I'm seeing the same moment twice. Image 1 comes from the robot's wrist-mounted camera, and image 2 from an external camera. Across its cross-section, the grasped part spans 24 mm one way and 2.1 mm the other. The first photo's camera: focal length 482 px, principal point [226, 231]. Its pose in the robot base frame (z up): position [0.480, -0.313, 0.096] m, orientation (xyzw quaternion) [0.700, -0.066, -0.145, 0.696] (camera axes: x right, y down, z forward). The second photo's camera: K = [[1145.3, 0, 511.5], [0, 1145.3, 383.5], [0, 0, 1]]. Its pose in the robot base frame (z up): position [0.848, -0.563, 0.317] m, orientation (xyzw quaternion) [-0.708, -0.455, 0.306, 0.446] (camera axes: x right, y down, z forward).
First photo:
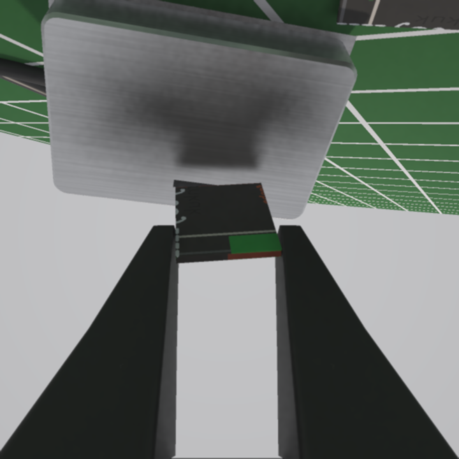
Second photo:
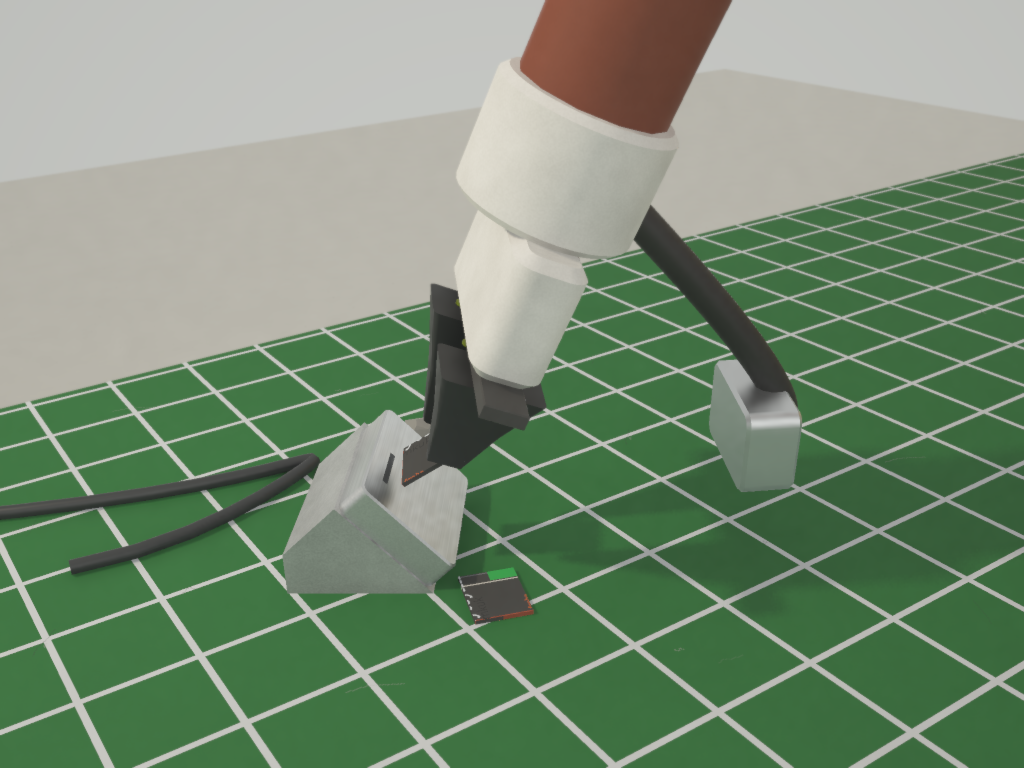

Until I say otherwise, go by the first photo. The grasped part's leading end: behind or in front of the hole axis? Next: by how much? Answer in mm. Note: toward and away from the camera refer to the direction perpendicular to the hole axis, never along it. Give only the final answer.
4.0 mm in front

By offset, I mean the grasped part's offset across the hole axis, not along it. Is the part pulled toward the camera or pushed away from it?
pulled

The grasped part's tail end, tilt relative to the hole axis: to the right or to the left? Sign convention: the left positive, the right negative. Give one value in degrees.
-3

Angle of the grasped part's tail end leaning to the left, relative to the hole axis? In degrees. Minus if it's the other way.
-3

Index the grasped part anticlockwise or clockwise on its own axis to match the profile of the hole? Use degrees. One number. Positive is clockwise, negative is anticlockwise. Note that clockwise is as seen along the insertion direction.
11

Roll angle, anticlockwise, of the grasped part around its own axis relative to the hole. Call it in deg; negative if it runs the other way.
11

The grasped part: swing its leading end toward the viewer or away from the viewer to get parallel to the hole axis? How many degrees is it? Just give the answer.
10° toward

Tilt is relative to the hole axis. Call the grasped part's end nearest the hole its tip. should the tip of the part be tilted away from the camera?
no

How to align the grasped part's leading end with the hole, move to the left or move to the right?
left
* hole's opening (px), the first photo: [215, 188]
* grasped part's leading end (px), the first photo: [218, 188]
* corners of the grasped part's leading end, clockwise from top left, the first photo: [175, 187], [261, 182], [260, 188], [175, 193]
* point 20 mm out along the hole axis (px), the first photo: [216, 236]
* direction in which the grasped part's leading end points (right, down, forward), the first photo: [-0.09, -0.56, 0.82]
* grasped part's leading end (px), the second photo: [403, 467]
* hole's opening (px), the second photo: [388, 468]
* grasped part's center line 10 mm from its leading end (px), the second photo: [422, 456]
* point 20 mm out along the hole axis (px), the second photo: [421, 439]
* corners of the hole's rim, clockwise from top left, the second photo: [390, 452], [395, 456], [387, 484], [382, 480]
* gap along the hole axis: 4.7 mm
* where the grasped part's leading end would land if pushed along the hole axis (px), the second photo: [396, 474]
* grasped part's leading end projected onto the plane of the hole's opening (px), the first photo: [218, 177]
